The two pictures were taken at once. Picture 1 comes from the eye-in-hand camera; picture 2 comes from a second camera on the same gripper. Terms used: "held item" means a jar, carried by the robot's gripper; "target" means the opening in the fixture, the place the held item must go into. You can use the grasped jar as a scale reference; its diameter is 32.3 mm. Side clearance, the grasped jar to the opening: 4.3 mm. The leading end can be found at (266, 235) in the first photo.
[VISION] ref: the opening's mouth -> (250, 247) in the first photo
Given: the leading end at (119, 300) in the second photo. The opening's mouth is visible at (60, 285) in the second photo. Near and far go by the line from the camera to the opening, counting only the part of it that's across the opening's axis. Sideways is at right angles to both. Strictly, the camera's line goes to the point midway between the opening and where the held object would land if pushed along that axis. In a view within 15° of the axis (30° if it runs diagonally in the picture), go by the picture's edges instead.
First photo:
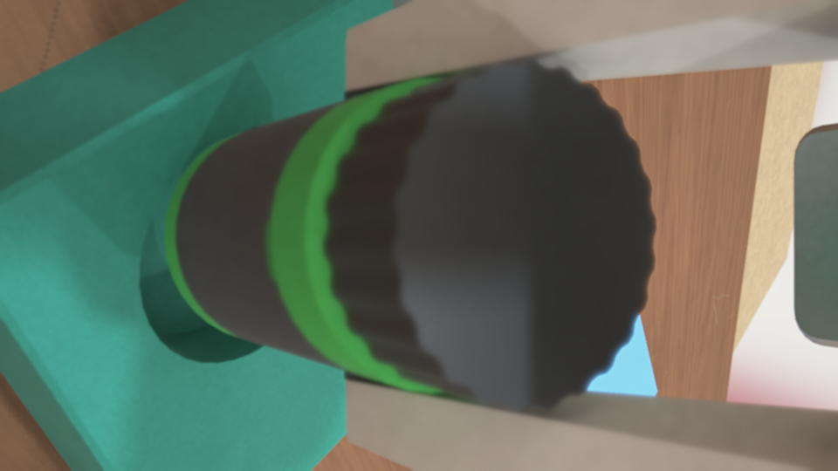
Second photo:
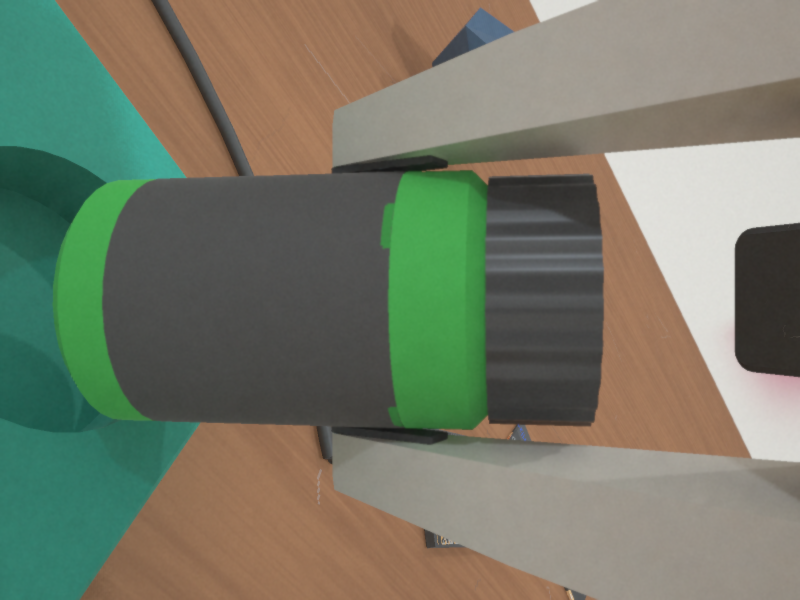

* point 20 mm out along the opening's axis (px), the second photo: (156, 234)
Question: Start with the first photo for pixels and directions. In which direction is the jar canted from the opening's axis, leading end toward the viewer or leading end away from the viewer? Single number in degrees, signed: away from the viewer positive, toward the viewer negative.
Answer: +25.8
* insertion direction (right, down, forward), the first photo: [-0.78, -0.31, 0.55]
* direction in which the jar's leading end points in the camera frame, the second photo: [-0.99, 0.00, 0.16]
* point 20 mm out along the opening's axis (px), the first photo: (336, 289)
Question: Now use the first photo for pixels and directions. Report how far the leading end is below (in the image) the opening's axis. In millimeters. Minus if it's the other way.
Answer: -2.9
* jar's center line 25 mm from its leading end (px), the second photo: (295, 300)
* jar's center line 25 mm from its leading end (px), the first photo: (341, 235)
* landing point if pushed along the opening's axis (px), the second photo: (89, 314)
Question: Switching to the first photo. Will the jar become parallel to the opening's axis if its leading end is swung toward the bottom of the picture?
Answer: no
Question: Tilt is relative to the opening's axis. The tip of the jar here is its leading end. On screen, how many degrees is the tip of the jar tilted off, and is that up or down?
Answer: 8.9°, down
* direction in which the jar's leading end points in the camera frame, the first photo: [-0.55, 0.00, 0.83]
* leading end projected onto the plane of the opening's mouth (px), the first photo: (238, 222)
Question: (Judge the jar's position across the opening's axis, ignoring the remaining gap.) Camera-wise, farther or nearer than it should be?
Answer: Nearer
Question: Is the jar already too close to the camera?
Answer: Yes
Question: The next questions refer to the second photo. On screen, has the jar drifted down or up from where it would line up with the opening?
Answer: Down
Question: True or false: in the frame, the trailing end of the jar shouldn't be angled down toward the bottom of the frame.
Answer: True
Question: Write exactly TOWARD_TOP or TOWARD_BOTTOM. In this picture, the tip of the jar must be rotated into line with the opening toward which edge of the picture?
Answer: TOWARD_BOTTOM
